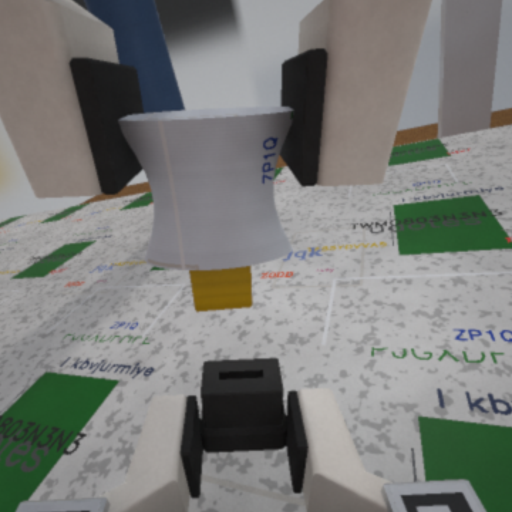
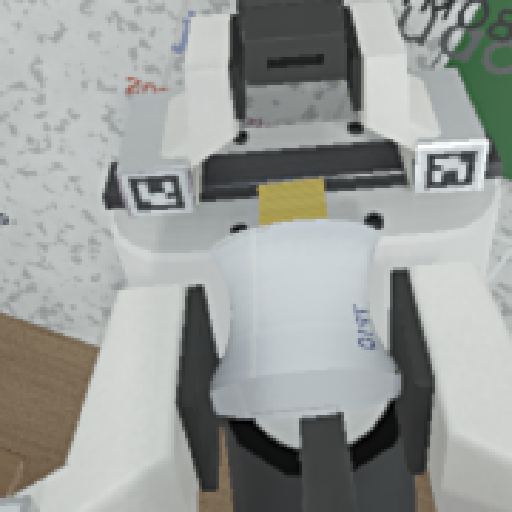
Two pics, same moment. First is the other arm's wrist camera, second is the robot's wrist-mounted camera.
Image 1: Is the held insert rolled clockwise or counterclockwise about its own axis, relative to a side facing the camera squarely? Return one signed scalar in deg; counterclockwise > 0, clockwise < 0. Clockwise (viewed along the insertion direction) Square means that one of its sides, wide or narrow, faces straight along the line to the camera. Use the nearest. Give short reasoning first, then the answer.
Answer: Across its leading end, its midline runs from [196, 308] to [250, 304]
Square to the camera, that would run from [196, 308] to [250, 303]
So it's rolled about 1° clockwise
So: -1
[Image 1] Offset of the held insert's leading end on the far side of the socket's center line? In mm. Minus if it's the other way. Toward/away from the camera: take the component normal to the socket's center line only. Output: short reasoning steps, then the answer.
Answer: Image 1: leading end at [223, 306], socket at [241, 374]
Image 2: leading end at [291, 185], socket at [295, 61]
Let g be the gap along the axis, d the offset away from image 1's camera, and s the offset to the right in image 1
s ≈ -3.2 mm
In image 1 it looks 13.8 mm out along the axis: 0.67 g + 0.74 d + 0.02 s = 13.8
In image 2 it looks 22.2 mm out along the axis: 0.57 g - 0.82 d = 22.2
Solving: g = 28.6 mm, d = -7.2 mm
So: -7.2
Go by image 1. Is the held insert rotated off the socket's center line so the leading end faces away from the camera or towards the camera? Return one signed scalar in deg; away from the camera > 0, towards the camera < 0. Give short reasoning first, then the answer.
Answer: If it were straight, the held insert would be seen about 54° from end-on
It's seen about 52° from end-on
Its back end leans 54 - 52 = 2° towards the camera, so its leading end points away from the camera
So: 2
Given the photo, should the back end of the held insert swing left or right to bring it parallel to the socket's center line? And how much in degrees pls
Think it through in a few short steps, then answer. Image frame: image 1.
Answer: Leading end at [223, 306]
30 mm back along its center line: [210, 158]
If it were straight, that would be at [212, 157]
The difference has a component of 1.9 px left
At about 6.19 px/mm, that's 1.9 / 6.19 = 0.3 mm
Its back end leans asin(0.3 / 30) = 1° that way, so its leading end points right
So: right, 1°
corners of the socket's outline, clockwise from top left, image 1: [219, 372], [263, 369], [264, 377], [219, 379]
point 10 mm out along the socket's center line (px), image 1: [240, 347]
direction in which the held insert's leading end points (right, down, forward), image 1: [0.04, 0.85, 0.53]
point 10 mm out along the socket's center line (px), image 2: [298, 90]
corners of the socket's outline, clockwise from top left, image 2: [266, 58], [324, 54], [324, 64], [267, 69]
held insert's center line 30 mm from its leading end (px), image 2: [301, 346]
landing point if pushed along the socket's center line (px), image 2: [284, 89]
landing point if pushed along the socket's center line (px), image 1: [230, 397]
